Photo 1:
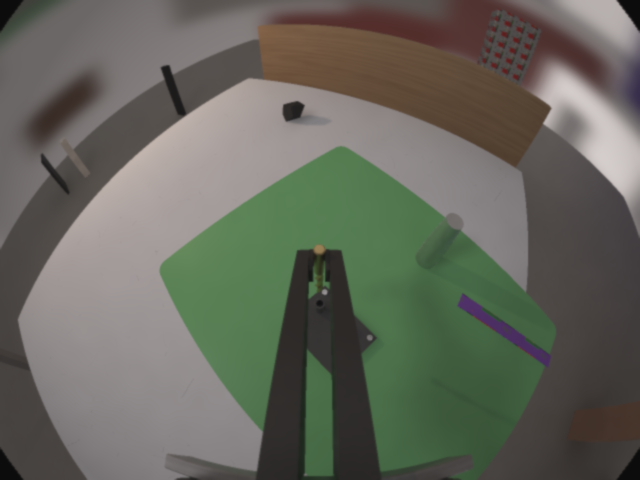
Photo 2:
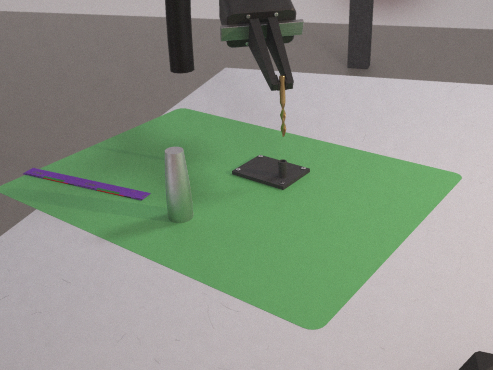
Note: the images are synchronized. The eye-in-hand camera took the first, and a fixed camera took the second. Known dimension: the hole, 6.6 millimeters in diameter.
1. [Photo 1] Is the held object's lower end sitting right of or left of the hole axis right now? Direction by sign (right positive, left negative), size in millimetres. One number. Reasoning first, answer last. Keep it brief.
Lower end at [318, 289], hole at [319, 303]
Gap along the axis ≈ 32.6 mm
Pushed straight in, it lands at [318, 300]
Its miss has a component of 0.9 px left
Scale that way ≈ 1.1 px/mm
Offset = 0.9 / 1.1 = 0.8 mm
Final answer: -0.8

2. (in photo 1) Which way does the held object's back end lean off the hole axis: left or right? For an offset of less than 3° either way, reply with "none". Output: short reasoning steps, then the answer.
Lower end at [318, 289]
50 mm back along its center line: [319, 263]
If it were straight, that would be at [318, 261]
The difference has a component of 0.5 px right
At about 1.68 px/mm, that's 0.5 / 1.68 = 0.3 mm
Its back end leans asin(0.3 / 50) = 0° that way
Final answer: none

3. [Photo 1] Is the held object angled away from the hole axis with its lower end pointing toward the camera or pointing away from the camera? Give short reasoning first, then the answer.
If it were straight, the held object would be seen about 19° from end-on
It's seen about 17° from end-on
Its back end leans 19 - 17 = 2° toward the camera, so its lower end points away from the camera
Final answer: away

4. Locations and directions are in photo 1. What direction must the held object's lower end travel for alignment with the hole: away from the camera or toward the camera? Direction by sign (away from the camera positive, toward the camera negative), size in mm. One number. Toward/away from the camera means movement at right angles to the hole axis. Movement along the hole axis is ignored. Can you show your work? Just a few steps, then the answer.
Photo 1: lower end at [318, 289], hole at [319, 303]
Photo 2: lower end at [283, 135], hole at [282, 161]
Let g be the gap along the axis, d the offset away from photo 1's camera, and s the offset to the right in photo 1
s ≈ -0.8 mm
In photo 1 it looks 11.3 mm out along the axis: 0.27 g + 0.96 d + 0.01 s = 11.3
In photo 2 it looks 28.5 mm out along the axis: 0.91 g - 0.41 d - 0.1 s = 28.5
Solving: g = 32.4 mm, d = 2.7 mm
Final answer: -2.7

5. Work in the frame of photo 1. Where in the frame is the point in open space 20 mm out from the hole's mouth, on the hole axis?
[319, 297]

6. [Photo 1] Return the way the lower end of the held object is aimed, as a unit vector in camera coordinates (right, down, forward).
[-0.01, 0.49, 0.87]

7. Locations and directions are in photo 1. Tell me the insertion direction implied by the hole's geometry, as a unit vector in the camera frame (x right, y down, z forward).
[0.00, 0.51, 0.86]

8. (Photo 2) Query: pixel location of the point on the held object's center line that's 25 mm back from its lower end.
[282, 114]

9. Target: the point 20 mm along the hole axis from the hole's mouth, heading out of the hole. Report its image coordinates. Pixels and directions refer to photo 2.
[282, 145]

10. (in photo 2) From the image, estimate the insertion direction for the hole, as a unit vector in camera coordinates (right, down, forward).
[0.04, 0.89, 0.46]

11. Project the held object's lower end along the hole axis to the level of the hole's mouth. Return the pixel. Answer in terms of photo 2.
[283, 161]
